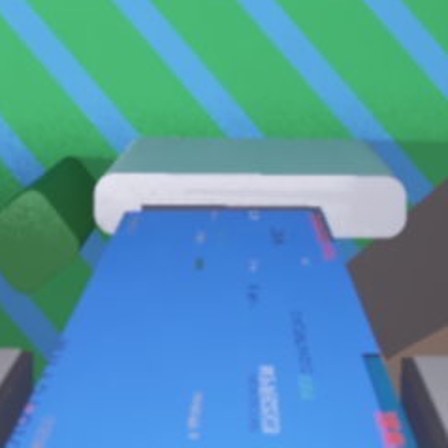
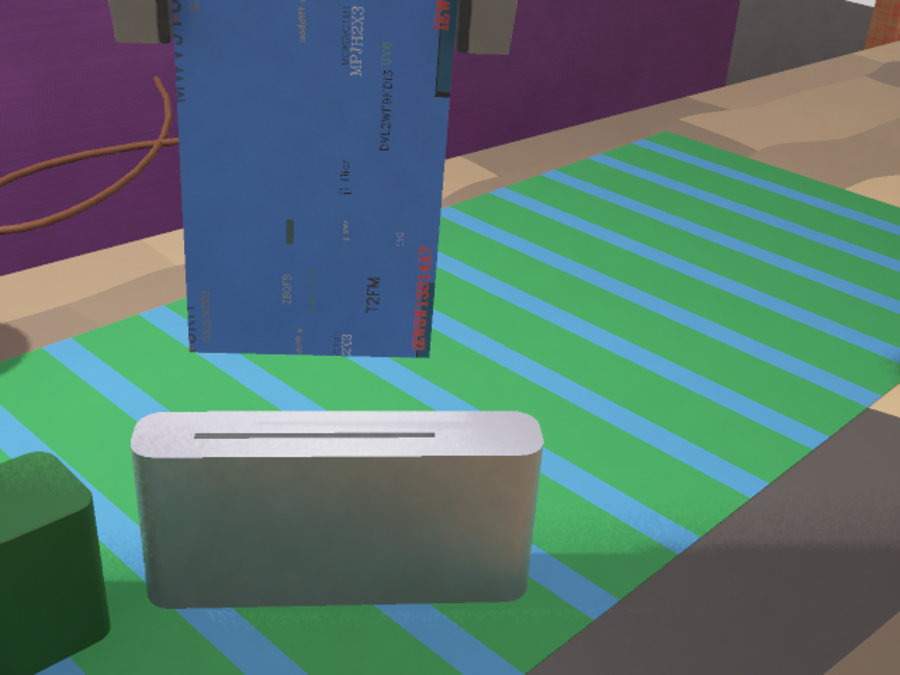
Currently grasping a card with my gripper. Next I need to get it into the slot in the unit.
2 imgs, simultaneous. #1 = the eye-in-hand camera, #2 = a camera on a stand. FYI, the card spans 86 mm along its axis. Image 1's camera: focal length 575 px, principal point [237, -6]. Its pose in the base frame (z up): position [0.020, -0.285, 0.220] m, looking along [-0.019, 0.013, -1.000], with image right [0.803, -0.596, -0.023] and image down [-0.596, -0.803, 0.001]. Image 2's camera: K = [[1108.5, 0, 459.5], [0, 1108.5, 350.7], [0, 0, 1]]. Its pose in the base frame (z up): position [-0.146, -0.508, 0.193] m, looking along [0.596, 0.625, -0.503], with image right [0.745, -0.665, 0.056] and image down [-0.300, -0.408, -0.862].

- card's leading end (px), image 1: [224, 211]
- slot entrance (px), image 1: [230, 208]
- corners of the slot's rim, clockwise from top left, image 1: [141, 203], [320, 205], [320, 212], [141, 210]
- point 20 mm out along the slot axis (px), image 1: [228, 235]
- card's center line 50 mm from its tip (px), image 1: [218, 316]
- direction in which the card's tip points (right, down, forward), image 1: [0.00, -0.01, 1.00]
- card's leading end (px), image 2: [310, 354]
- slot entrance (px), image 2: [316, 435]
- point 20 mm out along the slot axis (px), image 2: [315, 361]
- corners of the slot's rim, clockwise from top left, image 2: [196, 433], [433, 432], [434, 437], [195, 438]
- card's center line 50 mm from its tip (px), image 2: [314, 145]
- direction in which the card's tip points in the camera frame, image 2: [-0.08, 0.86, 0.51]
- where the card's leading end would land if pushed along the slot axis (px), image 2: [311, 421]
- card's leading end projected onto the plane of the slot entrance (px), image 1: [226, 189]

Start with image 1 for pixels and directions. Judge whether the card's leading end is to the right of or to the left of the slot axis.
left

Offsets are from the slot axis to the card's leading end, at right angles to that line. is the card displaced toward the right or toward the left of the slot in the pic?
toward the left

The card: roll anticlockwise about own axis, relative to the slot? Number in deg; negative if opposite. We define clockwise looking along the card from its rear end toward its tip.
0

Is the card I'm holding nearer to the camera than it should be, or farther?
It's nearer than it should be.

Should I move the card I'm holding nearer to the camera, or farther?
I should move it farther.
